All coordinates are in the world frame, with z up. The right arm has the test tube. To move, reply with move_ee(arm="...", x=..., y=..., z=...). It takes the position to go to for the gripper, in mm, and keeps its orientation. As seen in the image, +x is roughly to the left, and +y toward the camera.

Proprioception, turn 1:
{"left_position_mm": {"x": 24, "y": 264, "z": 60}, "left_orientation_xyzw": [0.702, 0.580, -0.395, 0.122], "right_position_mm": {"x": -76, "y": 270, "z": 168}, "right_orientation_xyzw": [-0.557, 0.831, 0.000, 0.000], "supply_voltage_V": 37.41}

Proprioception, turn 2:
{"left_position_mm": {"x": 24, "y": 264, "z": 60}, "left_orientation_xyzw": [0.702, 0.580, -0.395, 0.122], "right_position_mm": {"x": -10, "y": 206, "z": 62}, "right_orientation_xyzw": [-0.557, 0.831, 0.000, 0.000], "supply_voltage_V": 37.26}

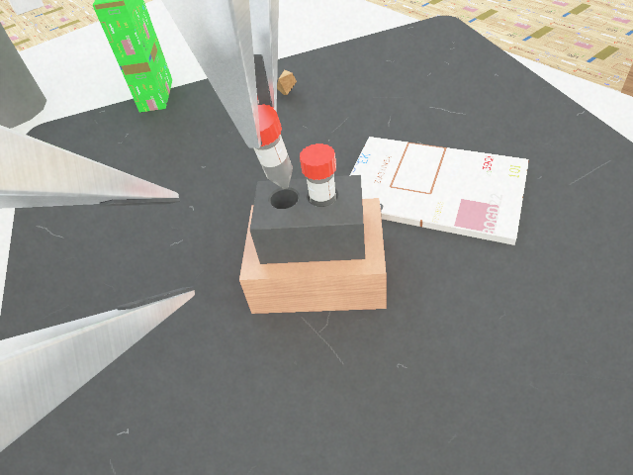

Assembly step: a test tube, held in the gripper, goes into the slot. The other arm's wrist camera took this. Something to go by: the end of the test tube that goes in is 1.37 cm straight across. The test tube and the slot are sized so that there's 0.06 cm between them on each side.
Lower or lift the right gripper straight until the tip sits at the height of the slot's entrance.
move_ee(arm="right", x=-10, y=206, z=55)
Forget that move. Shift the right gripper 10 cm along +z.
move_ee(arm="right", x=-10, y=206, z=162)
